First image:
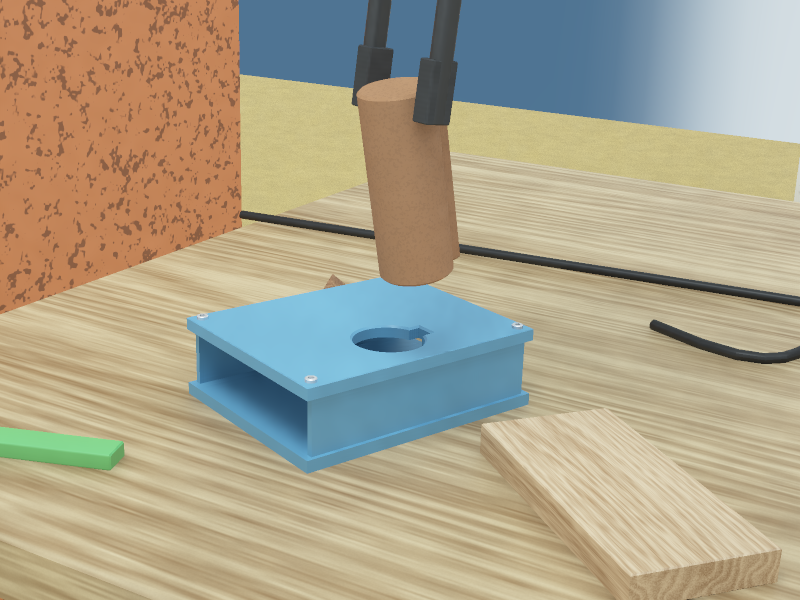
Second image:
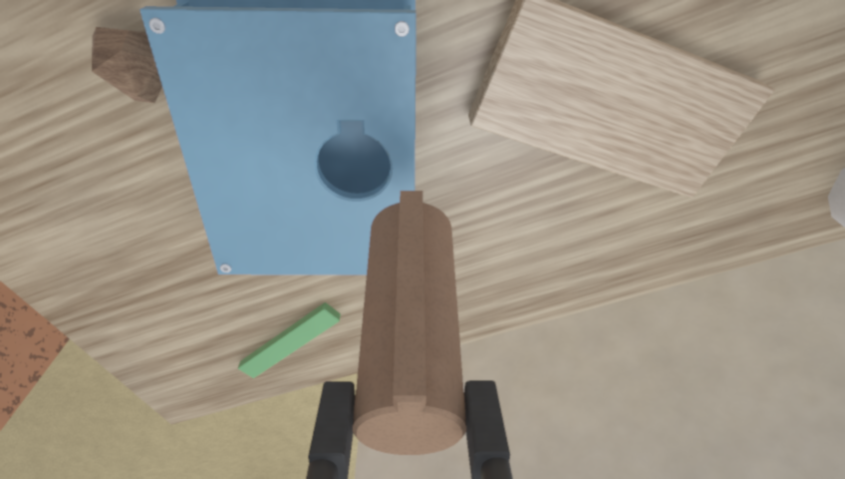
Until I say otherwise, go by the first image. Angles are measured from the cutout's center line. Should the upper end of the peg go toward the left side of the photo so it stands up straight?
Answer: No
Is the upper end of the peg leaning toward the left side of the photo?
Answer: Yes
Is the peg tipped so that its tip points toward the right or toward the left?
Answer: Its tip points toward the right.
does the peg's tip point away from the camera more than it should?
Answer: yes
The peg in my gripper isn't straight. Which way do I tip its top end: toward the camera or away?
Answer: Away from the camera.
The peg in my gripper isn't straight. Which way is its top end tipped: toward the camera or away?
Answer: Toward the camera.
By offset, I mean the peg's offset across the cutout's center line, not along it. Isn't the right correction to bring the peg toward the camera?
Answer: No
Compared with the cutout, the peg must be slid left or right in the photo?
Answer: Left
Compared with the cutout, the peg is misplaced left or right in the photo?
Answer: Right
